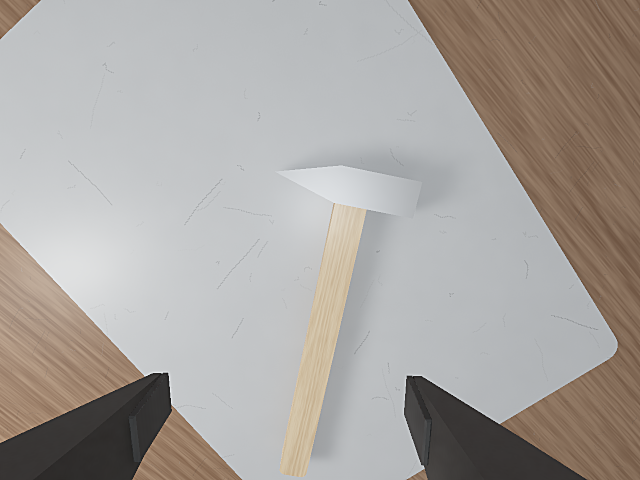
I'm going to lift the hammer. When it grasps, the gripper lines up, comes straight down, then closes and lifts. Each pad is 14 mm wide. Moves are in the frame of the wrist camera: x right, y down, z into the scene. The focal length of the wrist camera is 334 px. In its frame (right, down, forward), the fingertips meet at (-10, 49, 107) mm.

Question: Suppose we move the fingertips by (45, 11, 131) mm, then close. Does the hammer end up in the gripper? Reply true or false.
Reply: false

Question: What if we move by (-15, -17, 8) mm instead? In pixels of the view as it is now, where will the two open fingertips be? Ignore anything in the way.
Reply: (137, 333) and (355, 335)

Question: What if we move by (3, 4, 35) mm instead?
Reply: (215, 363) and (391, 365)

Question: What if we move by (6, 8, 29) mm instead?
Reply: (218, 377) and (402, 380)

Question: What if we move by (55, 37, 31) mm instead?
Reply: (336, 447) and (518, 450)
